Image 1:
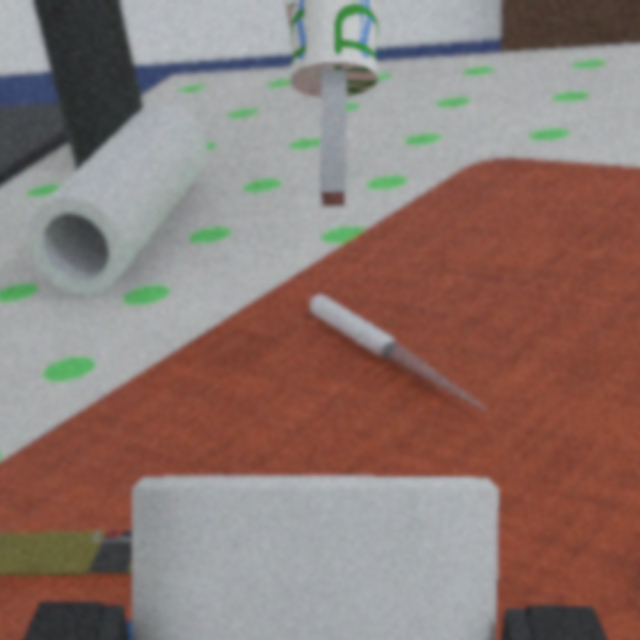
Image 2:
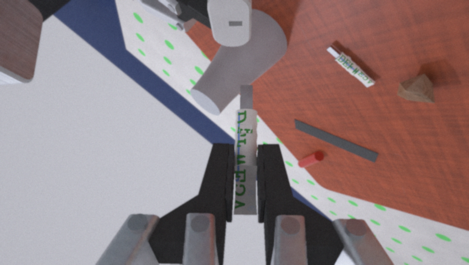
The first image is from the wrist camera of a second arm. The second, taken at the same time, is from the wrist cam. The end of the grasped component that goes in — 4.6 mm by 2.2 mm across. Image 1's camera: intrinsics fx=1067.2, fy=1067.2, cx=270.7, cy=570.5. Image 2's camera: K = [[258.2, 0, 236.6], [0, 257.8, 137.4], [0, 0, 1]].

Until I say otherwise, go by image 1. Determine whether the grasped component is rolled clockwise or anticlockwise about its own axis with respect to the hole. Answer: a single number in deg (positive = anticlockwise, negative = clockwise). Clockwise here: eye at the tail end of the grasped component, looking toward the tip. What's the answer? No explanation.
-1
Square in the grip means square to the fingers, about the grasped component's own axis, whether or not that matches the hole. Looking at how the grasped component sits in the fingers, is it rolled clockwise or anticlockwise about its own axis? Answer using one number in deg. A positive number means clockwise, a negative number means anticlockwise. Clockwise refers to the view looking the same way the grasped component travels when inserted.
1
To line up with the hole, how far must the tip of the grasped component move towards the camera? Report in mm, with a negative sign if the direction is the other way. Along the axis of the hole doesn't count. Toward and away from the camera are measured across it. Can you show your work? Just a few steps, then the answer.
Image 1: tip at [333, 199], hole at [303, 480]
Image 2: tip at [246, 86], hole at [235, 23]
Let g be the gap along the axis, d the offset away from image 1's camera, and s the offset to the right in image 1
s ≈ 2.5 mm
In image 1 it looks 25.2 mm out along the axis: 1.0 g - 0.03 d = 25.2
In image 2 it looks 4.6 mm across the axis (right is positive): 1.0 d + 0.06 s = 4.6
Solving: g = 25.3 mm, d = 4.4 mm
So: 4.4
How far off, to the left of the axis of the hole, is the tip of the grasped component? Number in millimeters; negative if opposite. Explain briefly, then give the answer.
Tip at [333, 199], hole at [303, 480]
Gap along the axis ≈ 25.3 mm
Pushed straight in, it lands at [331, 481]
Its miss has a component of 27.9 px to the right
Scale that way ≈ 11.22 px/mm
Offset = 27.9 / 11.22 = 2.5 mm
So: -2.5
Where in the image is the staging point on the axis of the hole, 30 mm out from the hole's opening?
[305, 128]
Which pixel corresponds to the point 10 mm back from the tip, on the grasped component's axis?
[333, 85]
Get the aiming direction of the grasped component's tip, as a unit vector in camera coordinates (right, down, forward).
[0.00, 1.00, 0.06]
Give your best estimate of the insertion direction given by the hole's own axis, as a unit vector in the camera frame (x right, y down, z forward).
[0.00, 1.00, 0.06]
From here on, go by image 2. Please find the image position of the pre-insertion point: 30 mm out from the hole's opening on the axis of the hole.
[234, 95]
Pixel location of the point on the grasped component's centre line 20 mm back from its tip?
[246, 137]
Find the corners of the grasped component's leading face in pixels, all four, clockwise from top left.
[240, 84], [252, 84], [252, 87], [240, 87]
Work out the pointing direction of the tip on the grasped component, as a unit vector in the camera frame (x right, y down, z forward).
[0.02, -0.97, 0.23]
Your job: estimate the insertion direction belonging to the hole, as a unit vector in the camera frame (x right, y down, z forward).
[0.02, -0.97, 0.23]
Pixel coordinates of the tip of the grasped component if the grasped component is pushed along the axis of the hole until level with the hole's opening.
[247, 27]
